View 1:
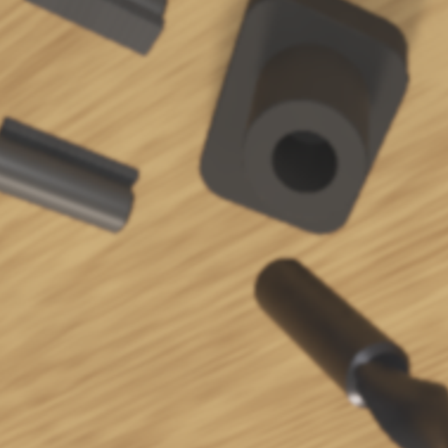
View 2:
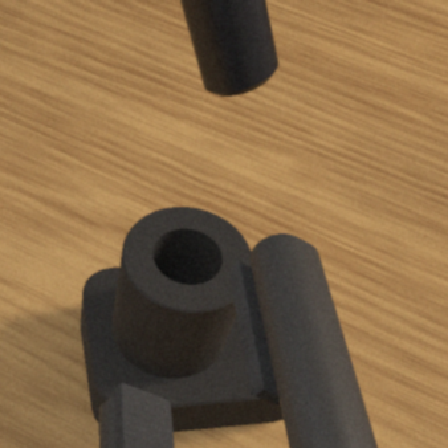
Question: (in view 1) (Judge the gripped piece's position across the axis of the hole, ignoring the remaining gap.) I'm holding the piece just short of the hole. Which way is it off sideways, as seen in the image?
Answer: Left.
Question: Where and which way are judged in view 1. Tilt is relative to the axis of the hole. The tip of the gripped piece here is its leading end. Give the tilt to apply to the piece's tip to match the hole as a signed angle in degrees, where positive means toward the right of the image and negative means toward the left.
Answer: +25.1°
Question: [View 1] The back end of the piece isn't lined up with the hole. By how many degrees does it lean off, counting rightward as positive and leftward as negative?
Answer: +25.1°
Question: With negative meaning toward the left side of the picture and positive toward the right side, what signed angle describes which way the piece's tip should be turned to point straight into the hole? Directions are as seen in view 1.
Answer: +25.1°
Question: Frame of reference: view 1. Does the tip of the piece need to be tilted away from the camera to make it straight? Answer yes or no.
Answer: no
